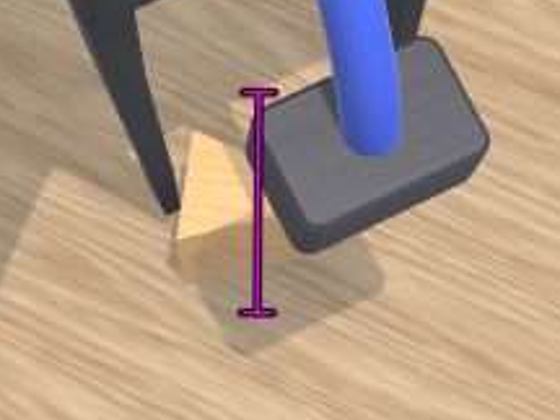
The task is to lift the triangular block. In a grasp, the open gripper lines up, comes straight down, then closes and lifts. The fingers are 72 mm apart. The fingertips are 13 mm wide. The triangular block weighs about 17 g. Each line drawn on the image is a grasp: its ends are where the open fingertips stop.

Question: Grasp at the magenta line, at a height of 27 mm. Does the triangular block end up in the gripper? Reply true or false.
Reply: true
